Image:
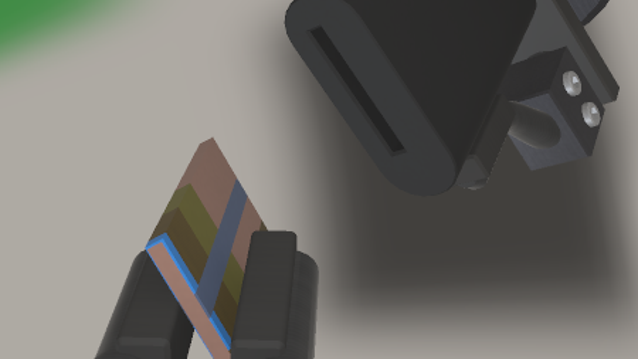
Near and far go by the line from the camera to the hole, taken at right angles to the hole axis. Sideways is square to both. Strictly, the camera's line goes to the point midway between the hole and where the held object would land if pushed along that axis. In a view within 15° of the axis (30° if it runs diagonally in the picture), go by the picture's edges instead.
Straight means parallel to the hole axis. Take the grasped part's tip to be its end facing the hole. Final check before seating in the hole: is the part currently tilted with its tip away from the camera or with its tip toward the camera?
It is tilted with its tip 31.1° away from the camera.

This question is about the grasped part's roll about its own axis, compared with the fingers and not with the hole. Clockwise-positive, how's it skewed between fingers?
-29.6°

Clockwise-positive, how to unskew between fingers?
+29.6°

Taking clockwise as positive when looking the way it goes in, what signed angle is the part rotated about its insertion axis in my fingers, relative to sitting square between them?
-29.6°

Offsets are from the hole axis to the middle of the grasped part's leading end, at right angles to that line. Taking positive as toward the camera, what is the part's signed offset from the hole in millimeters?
-6.0 mm

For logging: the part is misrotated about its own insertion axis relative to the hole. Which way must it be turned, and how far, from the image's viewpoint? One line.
counterclockwise 2.9 degrees

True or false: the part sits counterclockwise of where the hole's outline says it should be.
False.

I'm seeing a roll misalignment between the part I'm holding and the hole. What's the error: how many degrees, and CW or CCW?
2.9° CW

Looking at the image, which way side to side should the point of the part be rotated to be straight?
Right

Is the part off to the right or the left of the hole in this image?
The left
